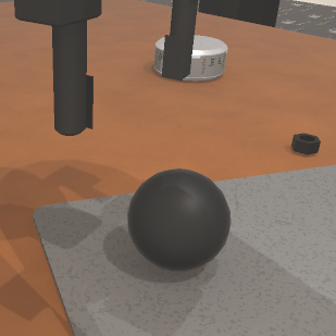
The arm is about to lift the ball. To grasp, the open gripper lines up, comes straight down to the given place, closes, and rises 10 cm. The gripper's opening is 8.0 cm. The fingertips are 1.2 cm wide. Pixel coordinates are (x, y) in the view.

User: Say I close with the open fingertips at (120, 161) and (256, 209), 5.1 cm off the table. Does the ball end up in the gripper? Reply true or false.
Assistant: false
